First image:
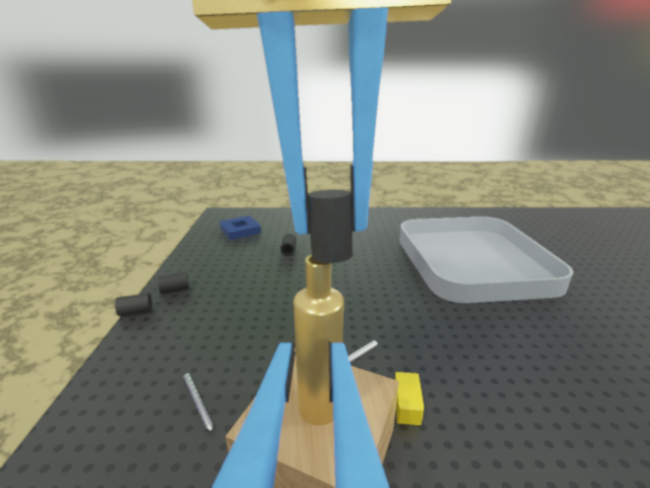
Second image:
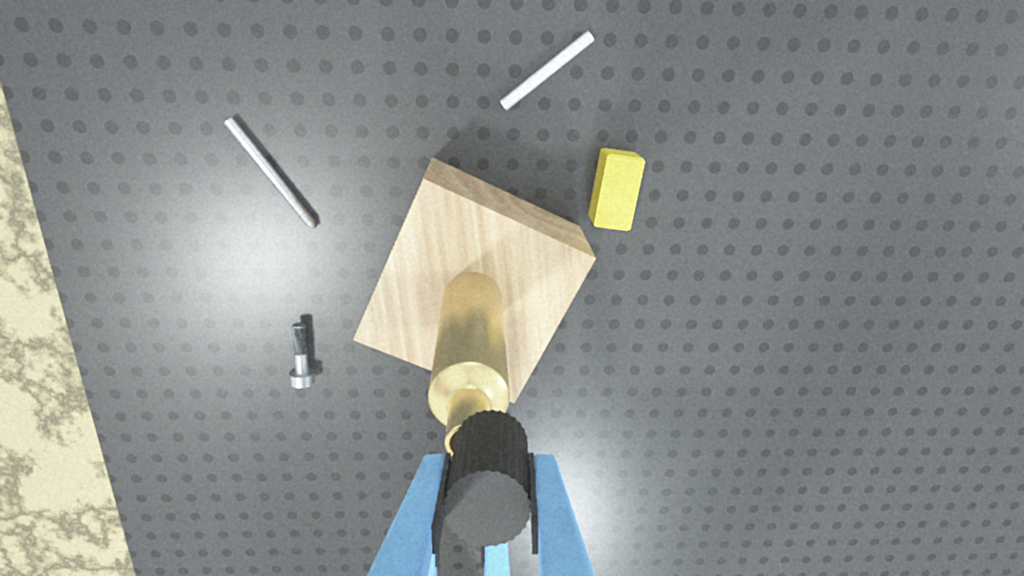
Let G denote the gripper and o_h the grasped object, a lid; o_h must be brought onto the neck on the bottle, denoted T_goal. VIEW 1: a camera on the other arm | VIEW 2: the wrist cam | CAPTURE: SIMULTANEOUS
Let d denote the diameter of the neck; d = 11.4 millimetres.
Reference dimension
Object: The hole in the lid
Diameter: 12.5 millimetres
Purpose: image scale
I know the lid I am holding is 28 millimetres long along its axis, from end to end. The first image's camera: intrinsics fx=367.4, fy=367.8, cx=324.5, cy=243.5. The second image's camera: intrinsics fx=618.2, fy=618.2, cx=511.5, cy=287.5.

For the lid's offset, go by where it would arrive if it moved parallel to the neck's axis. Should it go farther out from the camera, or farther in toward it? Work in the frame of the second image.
Farther out from the camera, 1 mm.
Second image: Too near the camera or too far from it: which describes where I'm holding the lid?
Too near the camera.
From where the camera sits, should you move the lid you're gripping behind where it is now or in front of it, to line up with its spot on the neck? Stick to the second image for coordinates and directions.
Behind
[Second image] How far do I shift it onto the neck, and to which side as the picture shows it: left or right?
6 mm to the left
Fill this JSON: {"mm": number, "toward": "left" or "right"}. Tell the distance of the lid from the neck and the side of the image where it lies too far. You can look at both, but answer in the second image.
{"mm": 6, "toward": "right"}
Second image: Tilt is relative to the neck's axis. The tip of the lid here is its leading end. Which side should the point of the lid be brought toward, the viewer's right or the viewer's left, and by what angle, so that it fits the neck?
The viewer's left, 3°
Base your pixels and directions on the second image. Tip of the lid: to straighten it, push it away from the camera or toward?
Toward
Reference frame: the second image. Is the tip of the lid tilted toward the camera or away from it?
away
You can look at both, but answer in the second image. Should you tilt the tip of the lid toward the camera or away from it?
toward
